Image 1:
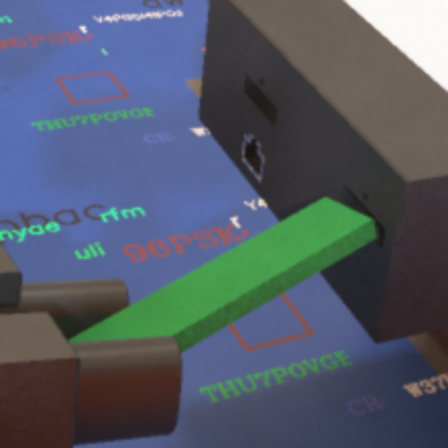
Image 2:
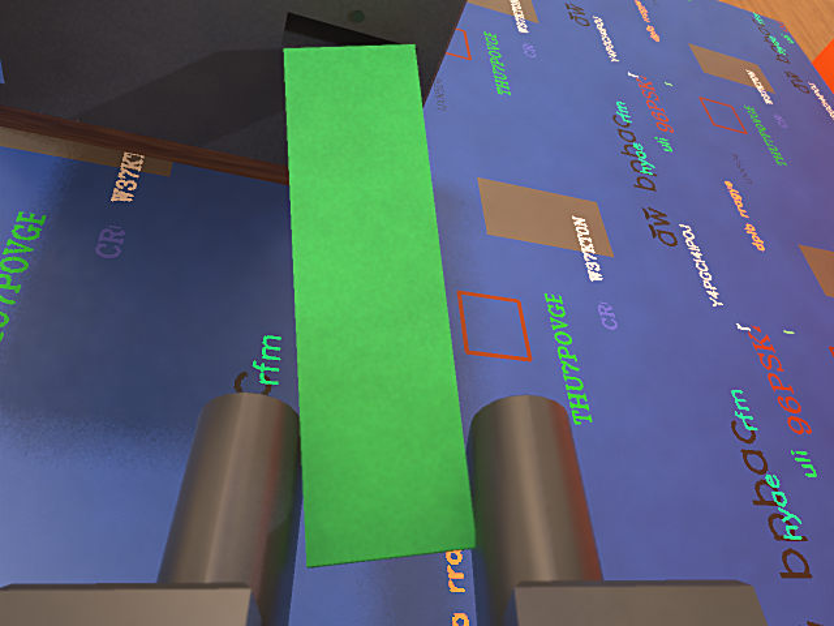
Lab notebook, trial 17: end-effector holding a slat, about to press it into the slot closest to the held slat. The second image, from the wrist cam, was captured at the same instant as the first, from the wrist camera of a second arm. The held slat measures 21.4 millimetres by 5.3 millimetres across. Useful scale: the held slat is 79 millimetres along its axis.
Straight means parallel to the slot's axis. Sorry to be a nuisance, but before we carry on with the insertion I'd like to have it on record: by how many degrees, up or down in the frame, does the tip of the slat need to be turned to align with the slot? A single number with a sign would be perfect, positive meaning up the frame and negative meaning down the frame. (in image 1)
-17.8°
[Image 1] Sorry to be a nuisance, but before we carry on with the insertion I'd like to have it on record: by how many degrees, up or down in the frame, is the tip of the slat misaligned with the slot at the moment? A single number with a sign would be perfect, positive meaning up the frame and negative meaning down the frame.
+17.8°
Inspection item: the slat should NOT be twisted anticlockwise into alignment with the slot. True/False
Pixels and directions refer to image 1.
True
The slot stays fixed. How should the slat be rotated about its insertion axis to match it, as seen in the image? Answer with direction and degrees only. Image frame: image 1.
clockwise 16.0 degrees
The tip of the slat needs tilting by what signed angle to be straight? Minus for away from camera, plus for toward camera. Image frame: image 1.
-2.8°
